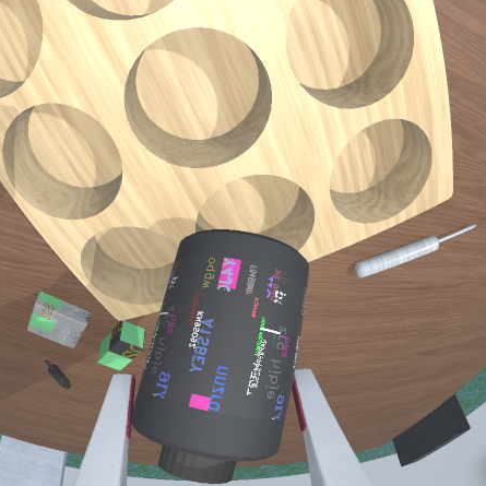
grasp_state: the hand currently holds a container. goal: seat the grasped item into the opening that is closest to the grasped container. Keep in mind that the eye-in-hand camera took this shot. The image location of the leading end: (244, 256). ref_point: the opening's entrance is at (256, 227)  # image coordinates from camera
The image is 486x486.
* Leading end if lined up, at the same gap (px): (263, 256)

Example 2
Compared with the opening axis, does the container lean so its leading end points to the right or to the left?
Right

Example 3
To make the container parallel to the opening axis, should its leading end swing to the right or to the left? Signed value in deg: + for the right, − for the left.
-21
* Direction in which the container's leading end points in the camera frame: [0.21, -0.80, 0.56]
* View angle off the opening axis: 39°

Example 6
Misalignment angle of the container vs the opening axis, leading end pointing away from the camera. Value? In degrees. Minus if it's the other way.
-24

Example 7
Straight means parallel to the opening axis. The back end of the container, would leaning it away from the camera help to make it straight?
No
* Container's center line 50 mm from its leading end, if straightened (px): (264, 368)

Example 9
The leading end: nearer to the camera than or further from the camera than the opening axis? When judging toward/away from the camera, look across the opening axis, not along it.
Nearer

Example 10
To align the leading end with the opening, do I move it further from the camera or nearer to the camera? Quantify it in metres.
Further, 0.0021 m
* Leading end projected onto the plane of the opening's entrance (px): (239, 227)
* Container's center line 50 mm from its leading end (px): (216, 382)
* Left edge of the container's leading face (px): (187, 248)
